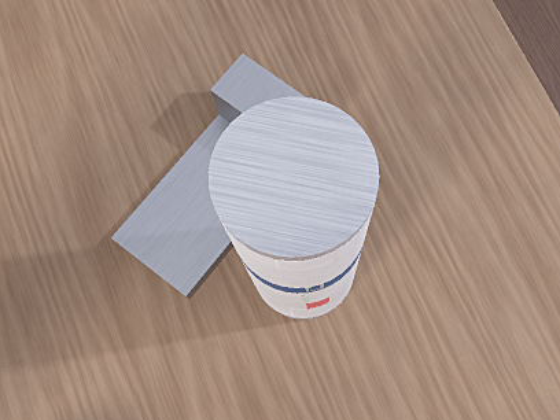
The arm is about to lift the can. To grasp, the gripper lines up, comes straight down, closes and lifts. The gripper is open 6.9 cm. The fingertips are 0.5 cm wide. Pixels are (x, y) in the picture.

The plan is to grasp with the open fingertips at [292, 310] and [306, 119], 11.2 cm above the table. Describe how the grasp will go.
It's held firmly, and lifts cleanly.
